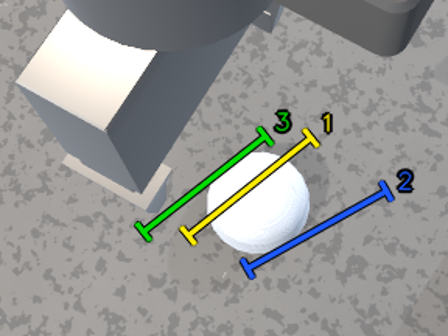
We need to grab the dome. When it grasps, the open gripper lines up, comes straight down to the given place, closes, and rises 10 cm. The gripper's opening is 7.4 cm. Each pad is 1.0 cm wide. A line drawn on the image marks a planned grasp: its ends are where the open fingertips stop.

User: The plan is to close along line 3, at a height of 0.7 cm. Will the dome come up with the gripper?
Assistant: No.
